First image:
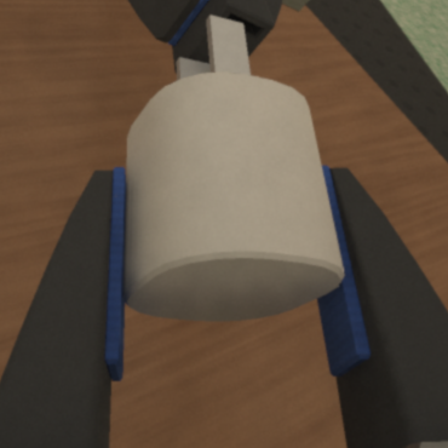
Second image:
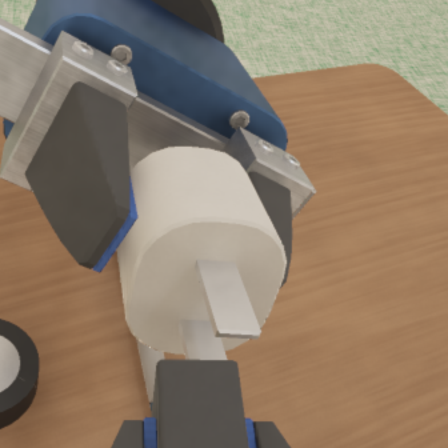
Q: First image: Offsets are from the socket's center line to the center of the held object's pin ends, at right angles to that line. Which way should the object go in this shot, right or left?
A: It should go right.
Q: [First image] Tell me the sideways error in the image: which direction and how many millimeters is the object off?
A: Left, 2.4 mm
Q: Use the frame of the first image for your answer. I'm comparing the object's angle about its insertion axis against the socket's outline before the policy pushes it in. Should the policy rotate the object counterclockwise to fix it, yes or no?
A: No.
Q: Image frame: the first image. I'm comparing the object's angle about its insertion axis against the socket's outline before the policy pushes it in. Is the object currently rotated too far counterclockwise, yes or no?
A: Yes.
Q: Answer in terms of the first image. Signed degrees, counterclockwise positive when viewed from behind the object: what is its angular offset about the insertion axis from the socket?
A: +9
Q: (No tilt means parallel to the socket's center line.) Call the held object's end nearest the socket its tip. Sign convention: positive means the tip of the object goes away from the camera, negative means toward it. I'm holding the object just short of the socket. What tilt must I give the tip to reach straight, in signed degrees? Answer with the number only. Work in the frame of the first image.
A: 13
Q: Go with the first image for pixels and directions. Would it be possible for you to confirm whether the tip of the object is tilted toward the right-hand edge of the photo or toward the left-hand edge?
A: It is tilted toward the right-hand edge.
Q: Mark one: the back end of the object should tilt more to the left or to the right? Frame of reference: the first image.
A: right
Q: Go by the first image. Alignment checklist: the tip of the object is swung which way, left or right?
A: right
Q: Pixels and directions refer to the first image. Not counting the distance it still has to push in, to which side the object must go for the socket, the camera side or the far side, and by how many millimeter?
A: To the far side, 5.0 mm.
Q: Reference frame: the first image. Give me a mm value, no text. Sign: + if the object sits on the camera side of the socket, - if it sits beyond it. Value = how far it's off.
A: 5.0
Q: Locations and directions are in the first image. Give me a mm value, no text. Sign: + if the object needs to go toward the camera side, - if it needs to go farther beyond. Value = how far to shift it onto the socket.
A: -5.0
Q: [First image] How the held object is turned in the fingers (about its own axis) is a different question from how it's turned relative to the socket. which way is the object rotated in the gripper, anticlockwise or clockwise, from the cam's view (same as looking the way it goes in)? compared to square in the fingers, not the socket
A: clockwise
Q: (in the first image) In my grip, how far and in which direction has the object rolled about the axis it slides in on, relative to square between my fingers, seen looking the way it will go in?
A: 21° clockwise
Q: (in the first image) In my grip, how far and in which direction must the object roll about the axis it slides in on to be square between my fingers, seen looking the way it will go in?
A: 21° counterclockwise
